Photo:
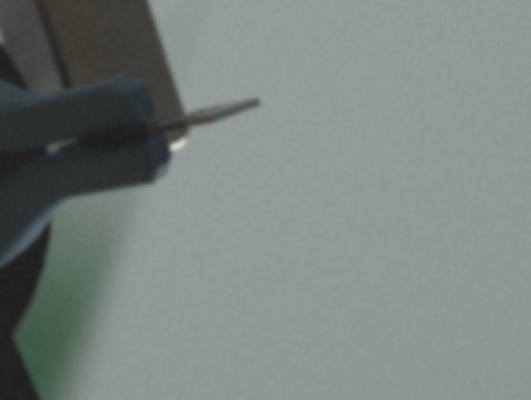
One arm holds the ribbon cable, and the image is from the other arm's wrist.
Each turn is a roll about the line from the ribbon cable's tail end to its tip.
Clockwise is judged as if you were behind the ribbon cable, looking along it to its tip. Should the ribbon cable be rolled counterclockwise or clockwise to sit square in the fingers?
clockwise

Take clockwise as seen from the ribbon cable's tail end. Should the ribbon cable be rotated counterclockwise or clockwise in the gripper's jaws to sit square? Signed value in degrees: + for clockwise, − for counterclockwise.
10.6
